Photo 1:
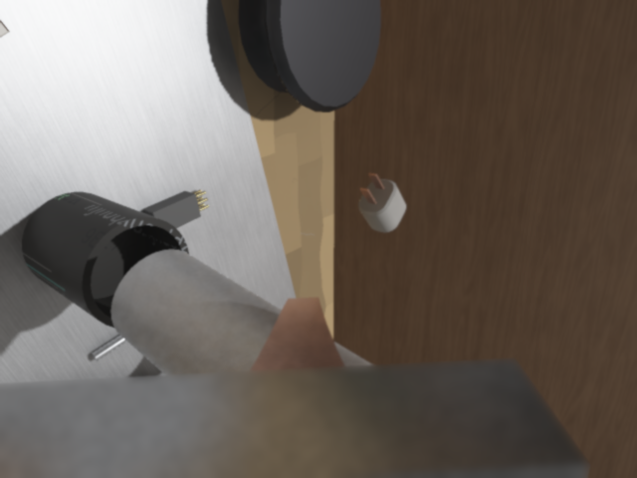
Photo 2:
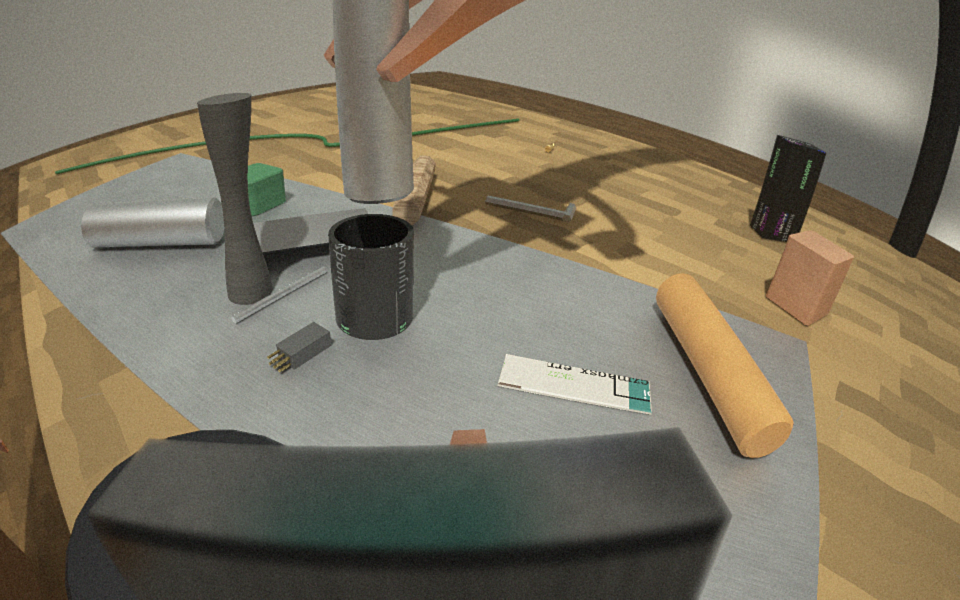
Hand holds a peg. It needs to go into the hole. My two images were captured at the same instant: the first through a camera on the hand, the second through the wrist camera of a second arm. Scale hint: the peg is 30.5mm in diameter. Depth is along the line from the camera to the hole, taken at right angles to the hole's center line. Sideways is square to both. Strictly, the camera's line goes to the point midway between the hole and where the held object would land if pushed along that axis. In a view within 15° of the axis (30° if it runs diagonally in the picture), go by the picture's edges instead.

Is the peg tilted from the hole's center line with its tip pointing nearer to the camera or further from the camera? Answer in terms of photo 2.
nearer
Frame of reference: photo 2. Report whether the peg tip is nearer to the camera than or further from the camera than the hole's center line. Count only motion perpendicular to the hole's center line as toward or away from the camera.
further
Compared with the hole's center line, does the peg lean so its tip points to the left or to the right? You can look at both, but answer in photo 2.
right
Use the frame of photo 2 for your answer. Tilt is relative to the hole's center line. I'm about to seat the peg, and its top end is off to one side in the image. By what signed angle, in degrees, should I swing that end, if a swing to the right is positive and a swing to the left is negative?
3°
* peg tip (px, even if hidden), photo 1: (156, 293)
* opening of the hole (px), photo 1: (141, 273)
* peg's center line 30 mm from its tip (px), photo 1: (219, 339)
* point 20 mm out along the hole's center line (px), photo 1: (176, 292)
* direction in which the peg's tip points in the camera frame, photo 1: [-0.76, -0.35, 0.55]
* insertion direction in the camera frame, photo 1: [-0.77, -0.24, 0.59]
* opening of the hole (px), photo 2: (371, 231)
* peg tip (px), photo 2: (379, 194)
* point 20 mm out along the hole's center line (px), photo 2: (370, 189)
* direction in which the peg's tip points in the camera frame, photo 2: [-0.01, 0.87, 0.49]
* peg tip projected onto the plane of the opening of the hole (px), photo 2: (379, 228)
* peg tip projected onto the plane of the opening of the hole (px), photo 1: (128, 278)
